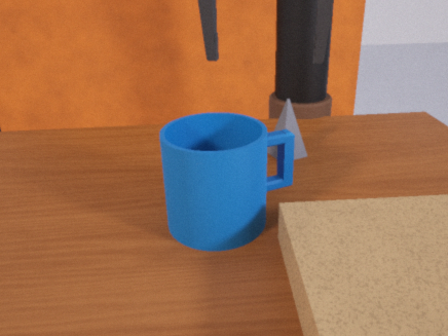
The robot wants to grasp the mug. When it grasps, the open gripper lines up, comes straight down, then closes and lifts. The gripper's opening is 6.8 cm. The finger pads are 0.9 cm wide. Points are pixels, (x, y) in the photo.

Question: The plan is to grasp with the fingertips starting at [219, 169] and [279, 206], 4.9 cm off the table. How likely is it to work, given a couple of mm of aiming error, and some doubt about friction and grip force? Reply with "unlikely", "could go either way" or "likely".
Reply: likely
